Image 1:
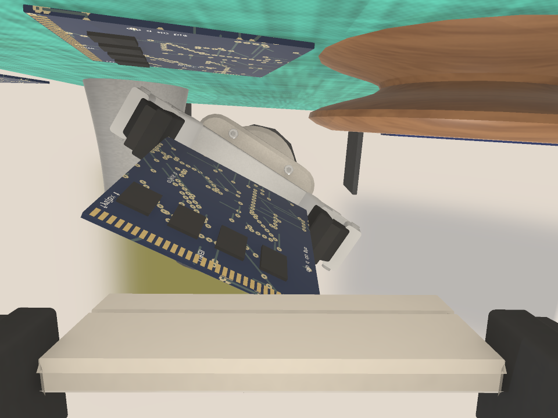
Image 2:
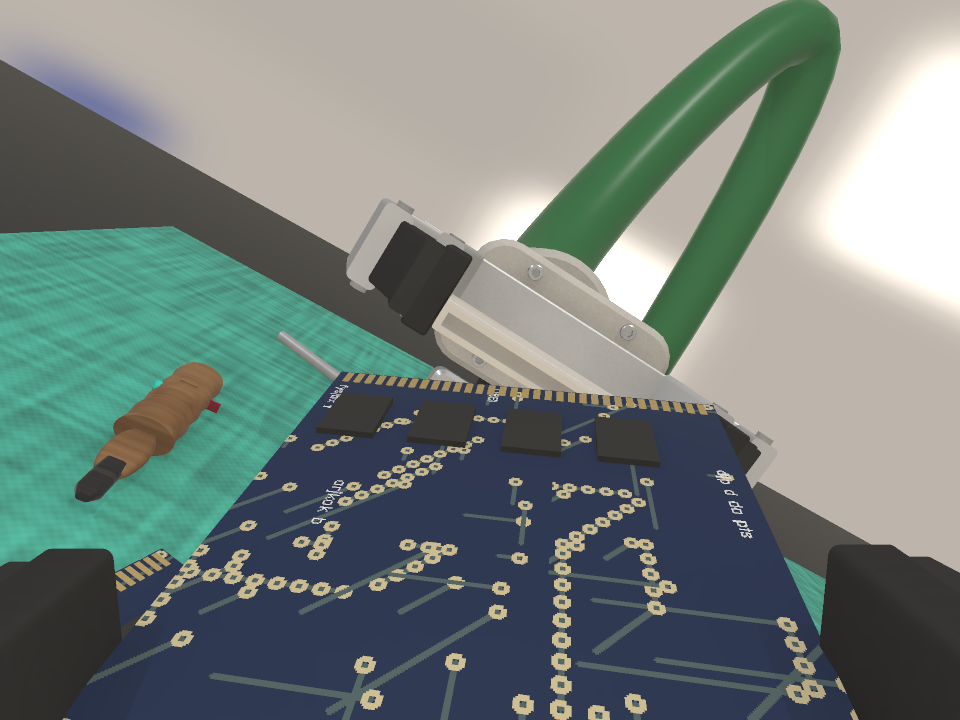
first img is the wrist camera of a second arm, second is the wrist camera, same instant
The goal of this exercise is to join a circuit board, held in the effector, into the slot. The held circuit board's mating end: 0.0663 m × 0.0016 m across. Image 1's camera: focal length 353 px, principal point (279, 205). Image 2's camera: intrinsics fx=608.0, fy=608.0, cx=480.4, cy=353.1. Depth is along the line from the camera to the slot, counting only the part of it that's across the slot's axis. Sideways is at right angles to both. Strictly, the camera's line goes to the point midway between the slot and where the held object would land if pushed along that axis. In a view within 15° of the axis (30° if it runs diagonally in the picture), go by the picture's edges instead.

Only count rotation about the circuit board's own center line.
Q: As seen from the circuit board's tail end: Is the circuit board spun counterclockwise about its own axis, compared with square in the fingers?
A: no

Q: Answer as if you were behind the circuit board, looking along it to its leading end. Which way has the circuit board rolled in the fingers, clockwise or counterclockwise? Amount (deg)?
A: clockwise, 2 degrees

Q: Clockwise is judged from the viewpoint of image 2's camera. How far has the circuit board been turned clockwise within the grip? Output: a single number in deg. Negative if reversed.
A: 2

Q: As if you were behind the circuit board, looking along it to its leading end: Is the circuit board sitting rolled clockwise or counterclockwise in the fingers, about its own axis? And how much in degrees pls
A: clockwise, 2 degrees
